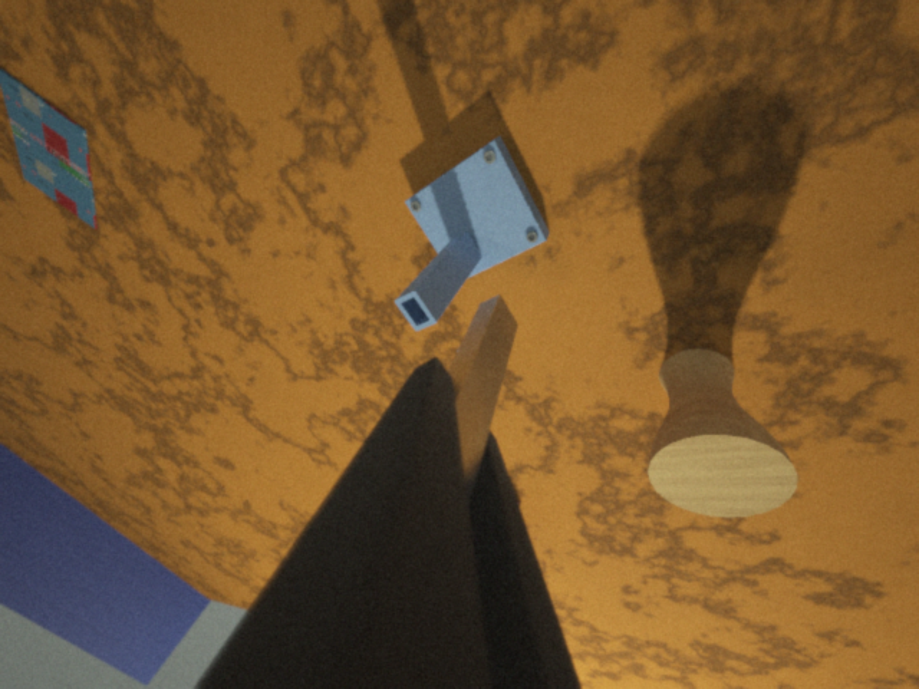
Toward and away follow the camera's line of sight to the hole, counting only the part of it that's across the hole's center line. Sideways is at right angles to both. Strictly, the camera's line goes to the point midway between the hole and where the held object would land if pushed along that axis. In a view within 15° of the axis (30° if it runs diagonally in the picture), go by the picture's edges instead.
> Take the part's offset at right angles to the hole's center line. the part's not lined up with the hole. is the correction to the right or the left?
to the left
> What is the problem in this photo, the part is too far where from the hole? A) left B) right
B
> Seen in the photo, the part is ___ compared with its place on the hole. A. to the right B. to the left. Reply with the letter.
A
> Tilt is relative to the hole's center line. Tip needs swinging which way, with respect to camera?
Toward the camera.
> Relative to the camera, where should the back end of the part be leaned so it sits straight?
Away from the camera
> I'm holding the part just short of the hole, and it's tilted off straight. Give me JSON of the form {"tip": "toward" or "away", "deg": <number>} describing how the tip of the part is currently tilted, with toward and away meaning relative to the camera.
{"tip": "away", "deg": 5}
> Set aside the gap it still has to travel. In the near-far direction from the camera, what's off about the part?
It's too near the camera.
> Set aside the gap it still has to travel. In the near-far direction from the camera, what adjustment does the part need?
Move it farther from the camera.
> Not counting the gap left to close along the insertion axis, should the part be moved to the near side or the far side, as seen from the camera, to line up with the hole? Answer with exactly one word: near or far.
far
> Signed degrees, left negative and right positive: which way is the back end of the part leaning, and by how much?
+2°
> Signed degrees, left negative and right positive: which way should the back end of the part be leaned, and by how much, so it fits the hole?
-2°
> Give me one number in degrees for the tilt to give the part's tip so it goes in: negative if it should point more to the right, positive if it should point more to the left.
-2°
